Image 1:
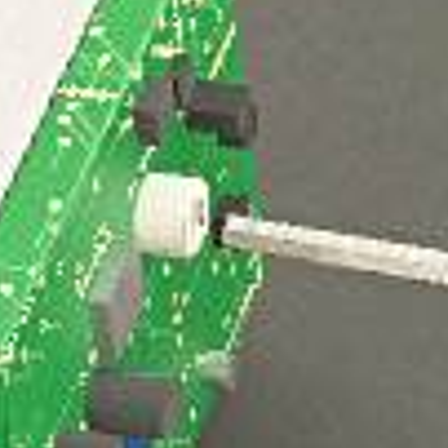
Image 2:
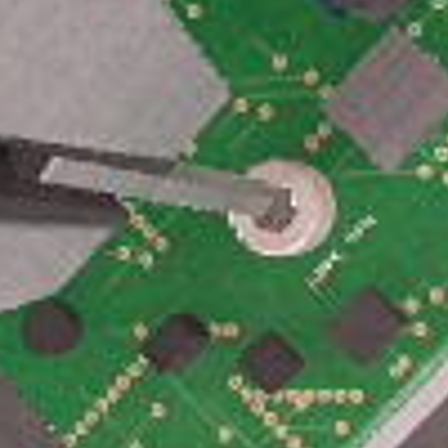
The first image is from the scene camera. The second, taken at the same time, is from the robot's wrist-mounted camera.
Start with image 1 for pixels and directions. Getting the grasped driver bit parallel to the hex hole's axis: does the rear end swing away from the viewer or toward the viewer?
away
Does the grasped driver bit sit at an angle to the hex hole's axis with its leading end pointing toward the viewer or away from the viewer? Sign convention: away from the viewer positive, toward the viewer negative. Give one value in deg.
2.2
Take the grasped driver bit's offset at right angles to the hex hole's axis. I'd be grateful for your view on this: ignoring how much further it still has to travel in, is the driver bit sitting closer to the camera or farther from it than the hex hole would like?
farther
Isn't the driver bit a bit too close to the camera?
No
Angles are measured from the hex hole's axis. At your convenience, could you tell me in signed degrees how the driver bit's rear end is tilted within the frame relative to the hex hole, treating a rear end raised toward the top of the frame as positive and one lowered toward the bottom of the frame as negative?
-2.1°
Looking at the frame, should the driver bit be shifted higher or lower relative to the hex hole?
Higher
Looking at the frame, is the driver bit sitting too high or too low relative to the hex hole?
Too low
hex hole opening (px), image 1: (197, 219)
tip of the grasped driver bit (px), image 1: (227, 230)
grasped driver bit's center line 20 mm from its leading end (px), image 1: (407, 262)
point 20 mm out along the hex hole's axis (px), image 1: (380, 243)
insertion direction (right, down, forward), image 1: [-0.99, -0.13, 0.07]
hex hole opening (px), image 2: (272, 207)
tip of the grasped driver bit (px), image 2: (253, 198)
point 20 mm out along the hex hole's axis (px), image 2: (198, 204)
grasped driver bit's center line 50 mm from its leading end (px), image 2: (46, 157)
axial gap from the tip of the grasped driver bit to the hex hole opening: 3.2 mm
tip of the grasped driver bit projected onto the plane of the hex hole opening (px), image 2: (264, 198)
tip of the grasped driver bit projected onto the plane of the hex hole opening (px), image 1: (198, 227)
